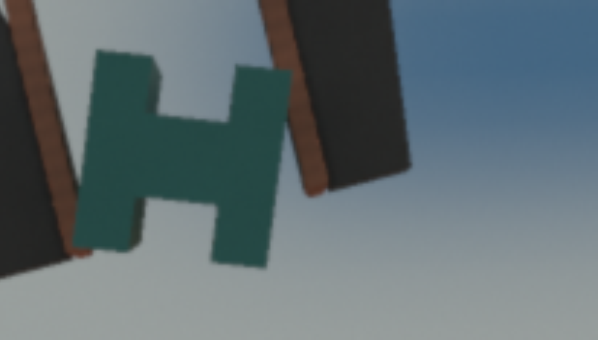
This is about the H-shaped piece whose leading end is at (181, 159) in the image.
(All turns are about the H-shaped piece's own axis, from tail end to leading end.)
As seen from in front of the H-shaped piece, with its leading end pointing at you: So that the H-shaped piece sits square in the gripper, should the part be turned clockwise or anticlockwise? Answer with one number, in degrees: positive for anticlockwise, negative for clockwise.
21

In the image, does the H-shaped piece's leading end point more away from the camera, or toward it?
toward
